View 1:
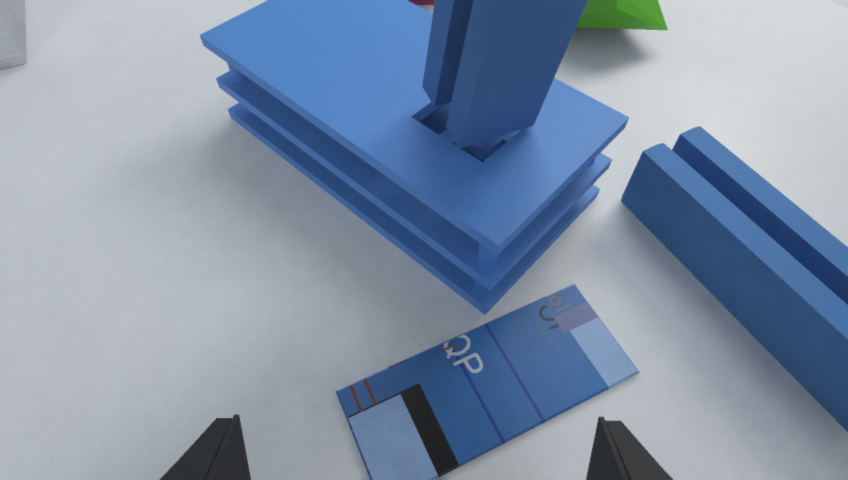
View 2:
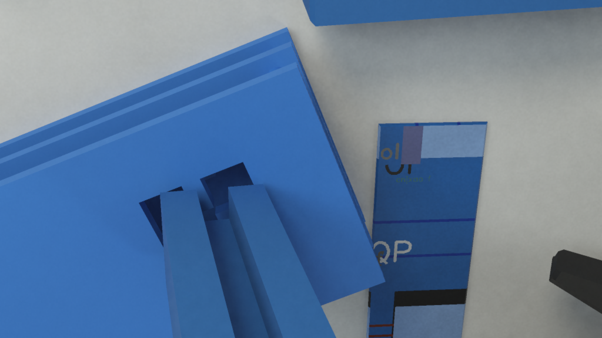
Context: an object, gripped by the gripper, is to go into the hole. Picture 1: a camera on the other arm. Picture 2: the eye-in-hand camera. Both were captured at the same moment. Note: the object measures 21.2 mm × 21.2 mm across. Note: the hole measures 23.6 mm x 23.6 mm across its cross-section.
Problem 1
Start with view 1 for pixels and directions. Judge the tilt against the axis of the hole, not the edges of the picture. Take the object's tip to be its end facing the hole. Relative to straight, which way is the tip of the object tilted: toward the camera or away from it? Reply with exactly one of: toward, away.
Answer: away

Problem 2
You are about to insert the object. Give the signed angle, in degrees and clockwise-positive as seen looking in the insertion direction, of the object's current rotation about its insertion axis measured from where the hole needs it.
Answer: +22°

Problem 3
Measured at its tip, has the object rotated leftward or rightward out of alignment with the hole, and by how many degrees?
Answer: Leftward, 7°
